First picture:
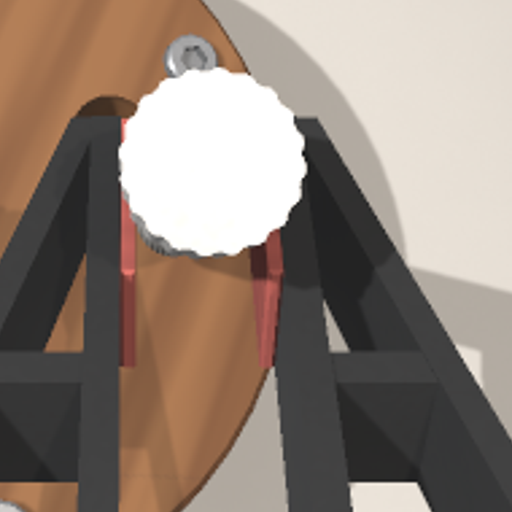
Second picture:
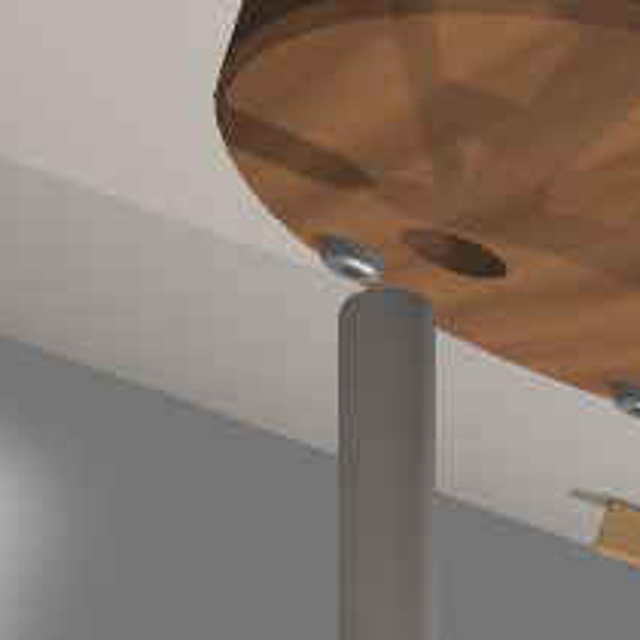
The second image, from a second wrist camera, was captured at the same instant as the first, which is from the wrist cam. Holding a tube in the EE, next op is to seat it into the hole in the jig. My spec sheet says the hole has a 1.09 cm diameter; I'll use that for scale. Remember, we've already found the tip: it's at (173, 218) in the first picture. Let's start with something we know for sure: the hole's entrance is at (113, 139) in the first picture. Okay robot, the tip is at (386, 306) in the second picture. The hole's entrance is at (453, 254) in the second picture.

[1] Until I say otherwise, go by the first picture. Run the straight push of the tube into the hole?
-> No. Tilt the tube's rear end 19.0° right and 9.0° up in the image, pivoting on its tip. Move the tube 4.0 mm left and 11.0 mm up in the image. Then push it straight in.
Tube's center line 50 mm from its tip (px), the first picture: (191, 191)
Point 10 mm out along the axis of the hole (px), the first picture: (141, 118)
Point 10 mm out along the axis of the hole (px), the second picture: (418, 355)
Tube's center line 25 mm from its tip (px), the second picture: (386, 589)
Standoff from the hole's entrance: 9.4 mm
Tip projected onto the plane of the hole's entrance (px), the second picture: (422, 200)
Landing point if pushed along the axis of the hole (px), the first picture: (145, 233)
